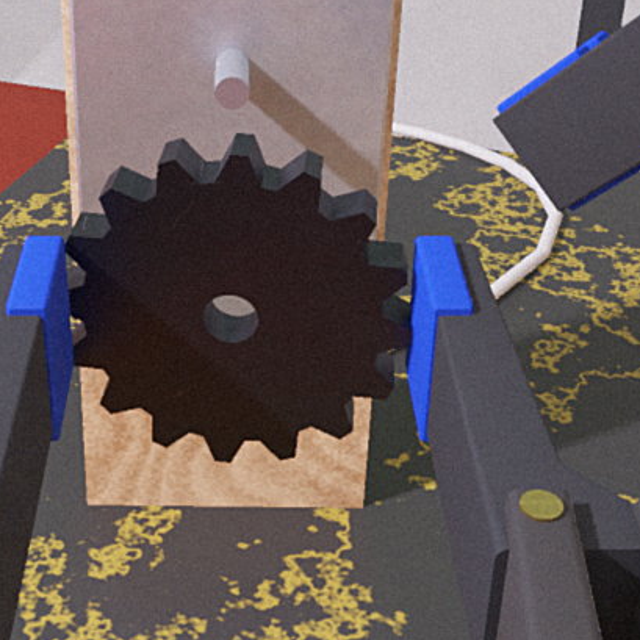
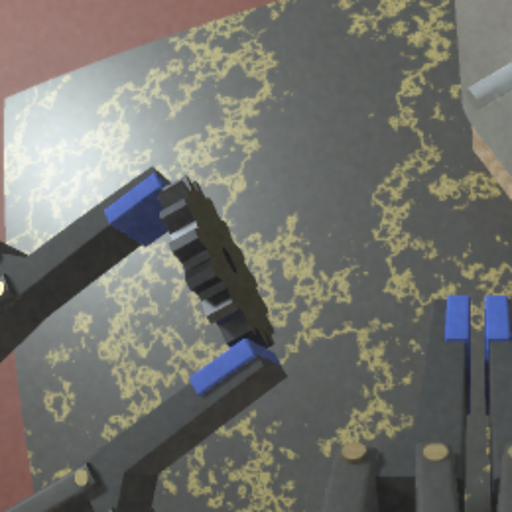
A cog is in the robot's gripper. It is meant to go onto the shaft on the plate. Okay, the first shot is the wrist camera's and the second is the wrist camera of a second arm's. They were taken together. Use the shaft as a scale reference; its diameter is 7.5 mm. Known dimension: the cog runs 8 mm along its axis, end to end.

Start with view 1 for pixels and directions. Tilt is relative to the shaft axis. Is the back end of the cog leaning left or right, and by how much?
Left, 7°
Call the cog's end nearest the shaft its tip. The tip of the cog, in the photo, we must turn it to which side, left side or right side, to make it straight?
left
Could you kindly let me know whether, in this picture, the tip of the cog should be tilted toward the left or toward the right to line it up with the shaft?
The tip should be tilted toward the left.
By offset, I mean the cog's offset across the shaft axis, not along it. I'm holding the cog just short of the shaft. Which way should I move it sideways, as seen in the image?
Left.
